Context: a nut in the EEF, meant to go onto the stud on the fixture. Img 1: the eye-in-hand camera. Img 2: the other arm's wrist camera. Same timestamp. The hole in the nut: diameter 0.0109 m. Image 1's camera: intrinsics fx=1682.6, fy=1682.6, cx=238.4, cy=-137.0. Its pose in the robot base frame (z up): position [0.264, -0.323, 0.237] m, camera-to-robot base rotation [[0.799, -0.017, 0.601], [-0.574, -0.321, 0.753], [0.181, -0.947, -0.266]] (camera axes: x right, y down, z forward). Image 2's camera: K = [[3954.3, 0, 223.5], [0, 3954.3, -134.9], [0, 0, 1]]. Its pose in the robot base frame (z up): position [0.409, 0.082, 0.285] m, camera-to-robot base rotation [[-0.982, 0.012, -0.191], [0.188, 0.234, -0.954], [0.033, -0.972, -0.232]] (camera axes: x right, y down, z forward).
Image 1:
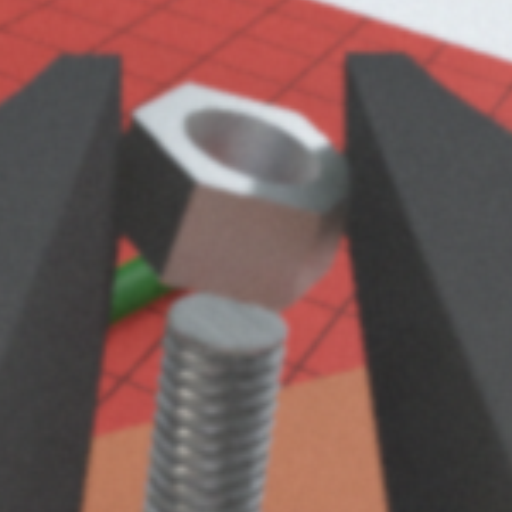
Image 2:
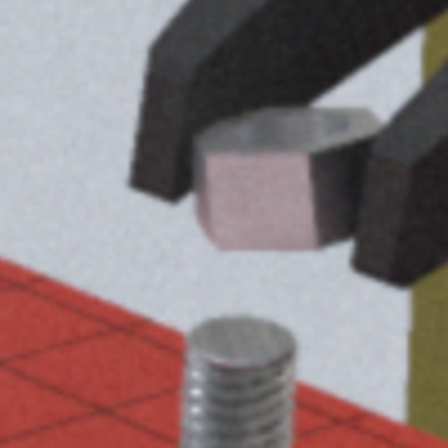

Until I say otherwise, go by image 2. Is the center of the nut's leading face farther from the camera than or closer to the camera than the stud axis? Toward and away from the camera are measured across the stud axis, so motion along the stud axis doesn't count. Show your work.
Image 2: leading end at [296, 225], stud at [241, 338]
Image 1: leading end at [215, 242], stud at [227, 318]
Let g be the gap along the axis, d the offset away from image 2's camera, and s the offset to the right in image 2
s ≈ 4.1 mm
In image 2 it looks 9.9 mm out along the axis: 0.9 g + 0.43 d = 9.9
In image 1 it looks 5.4 mm out along the axis: 0.9 g - 0.39 d - 0.2 s = 5.4
Solving: g = 8.9 mm, d = 4.5 mm
Final answer: farther
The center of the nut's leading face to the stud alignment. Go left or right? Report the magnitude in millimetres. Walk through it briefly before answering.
Leading end at [296, 225], stud at [241, 338]
Gap along the axis ≈ 8.8 mm
Pushed straight on, it lands at [291, 319]
Its miss has a component of 48.0 px right
Scale that way ≈ 11.57 px/mm
Offset = 48.0 / 11.57 = 4.1 mm
Final answer: left, 4.1 mm
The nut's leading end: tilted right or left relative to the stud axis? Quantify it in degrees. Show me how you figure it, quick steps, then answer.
Leading end at [296, 225]
10 mm back along its center line: [285, 113]
If it were straight, that would be at [303, 118]
The difference has a component of 17.8 px left
At about 11.68 px/mm, that's 17.8 / 11.68 = 1.5 mm
Its rear end leans asin(1.5 / 10) = 9° that way, so its leading end points right
Final answer: right, 9°
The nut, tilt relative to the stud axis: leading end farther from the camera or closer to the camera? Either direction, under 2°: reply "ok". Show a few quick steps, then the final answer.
If it were straight, the nut would be seen about 66° from end-on
It's seen about 75° from end-on
Its rear end leans 75 - 66 = 9° farther from the camera, so its leading end points closer to the camera
Final answer: closer
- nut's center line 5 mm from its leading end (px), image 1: [236, 185]
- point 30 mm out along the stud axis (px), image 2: [260, 12]
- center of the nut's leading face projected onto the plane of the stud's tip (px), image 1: [200, 349]
